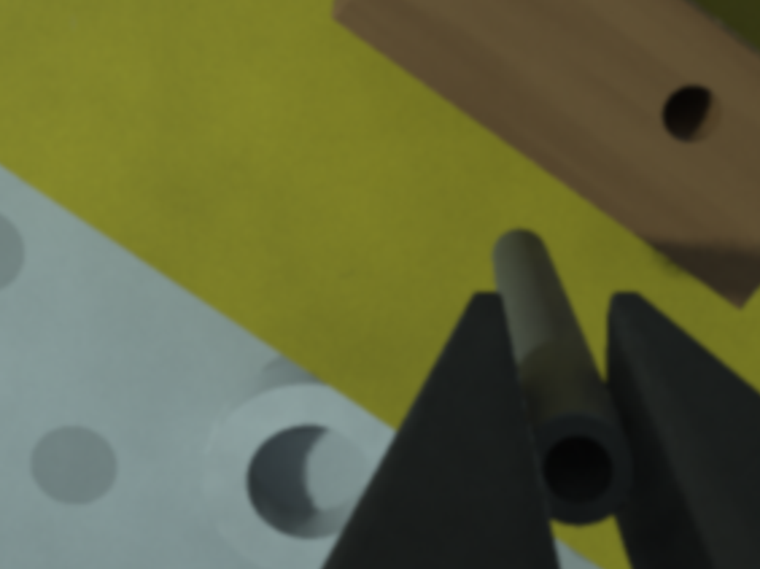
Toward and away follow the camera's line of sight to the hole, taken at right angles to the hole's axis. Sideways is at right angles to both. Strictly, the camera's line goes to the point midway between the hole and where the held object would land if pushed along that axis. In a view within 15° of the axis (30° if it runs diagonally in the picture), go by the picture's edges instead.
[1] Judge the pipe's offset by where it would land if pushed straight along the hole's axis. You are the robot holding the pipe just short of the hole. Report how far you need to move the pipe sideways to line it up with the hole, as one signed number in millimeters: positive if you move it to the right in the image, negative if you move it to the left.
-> +30 mm

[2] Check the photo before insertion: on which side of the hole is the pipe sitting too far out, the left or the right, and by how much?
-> The left, 30 mm

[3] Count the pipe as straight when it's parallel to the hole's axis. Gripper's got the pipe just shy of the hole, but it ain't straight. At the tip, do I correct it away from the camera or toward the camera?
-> Toward

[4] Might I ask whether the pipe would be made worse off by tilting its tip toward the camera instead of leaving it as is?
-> No

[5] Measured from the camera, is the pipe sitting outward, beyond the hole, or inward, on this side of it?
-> Outward

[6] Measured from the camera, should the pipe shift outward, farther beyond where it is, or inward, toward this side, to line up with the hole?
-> Inward
